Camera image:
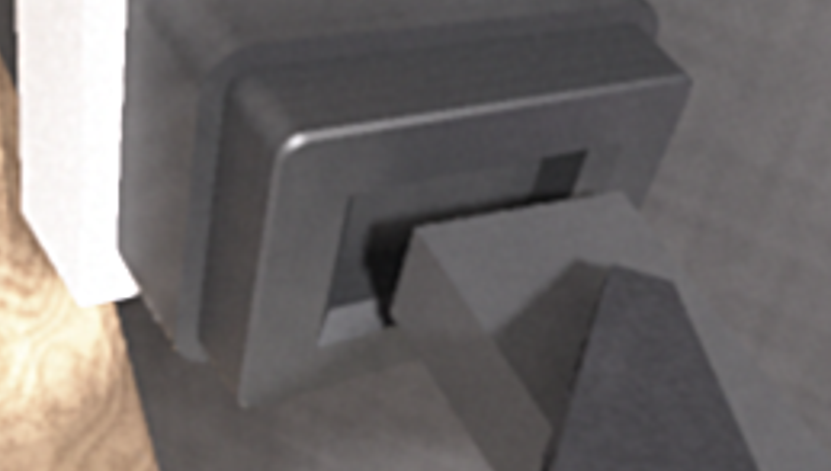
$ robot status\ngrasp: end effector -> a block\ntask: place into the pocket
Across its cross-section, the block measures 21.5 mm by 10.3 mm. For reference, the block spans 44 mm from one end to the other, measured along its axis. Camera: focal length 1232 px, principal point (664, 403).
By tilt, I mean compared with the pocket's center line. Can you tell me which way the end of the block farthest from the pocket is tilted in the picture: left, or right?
Left
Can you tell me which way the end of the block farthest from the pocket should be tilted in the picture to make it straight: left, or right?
Right
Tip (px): (505, 245)
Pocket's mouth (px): (474, 241)
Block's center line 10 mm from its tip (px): (562, 325)
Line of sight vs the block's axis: 57°
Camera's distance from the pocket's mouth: 11.4 cm
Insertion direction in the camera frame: [-0.59, -0.71, 0.38]
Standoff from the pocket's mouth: 2.3 mm
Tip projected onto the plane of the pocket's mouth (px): (492, 229)
